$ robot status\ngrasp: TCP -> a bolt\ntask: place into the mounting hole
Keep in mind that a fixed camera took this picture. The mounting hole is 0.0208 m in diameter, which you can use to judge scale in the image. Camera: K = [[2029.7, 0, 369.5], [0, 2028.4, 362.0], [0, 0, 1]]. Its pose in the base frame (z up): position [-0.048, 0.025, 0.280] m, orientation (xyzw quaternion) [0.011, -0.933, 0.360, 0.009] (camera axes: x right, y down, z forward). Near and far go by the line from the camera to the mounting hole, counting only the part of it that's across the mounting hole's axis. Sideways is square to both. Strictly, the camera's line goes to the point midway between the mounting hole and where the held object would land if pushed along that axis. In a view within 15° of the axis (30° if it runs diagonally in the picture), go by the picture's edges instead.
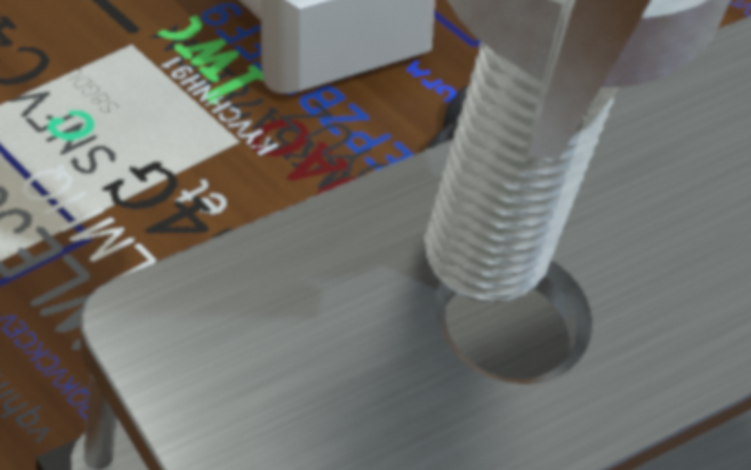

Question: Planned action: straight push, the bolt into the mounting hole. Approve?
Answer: No. Shift the bolt 7.6 mm right and 8.5 mm to the near side. Then push it straight in.

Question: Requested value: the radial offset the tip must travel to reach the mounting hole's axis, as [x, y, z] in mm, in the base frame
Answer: [-4.4, 10.2, -2.8]

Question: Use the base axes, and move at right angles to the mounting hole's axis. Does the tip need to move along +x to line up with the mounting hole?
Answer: no

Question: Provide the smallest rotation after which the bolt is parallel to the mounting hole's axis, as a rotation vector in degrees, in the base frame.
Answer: [0, -1, 0]
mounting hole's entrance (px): [514, 314]
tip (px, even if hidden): [485, 252]
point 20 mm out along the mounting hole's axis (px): [544, 243]
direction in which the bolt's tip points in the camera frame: [-0.14, 0.50, 0.85]
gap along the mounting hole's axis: 0.3 mm
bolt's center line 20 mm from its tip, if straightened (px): [513, 179]
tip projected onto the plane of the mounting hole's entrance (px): [485, 253]
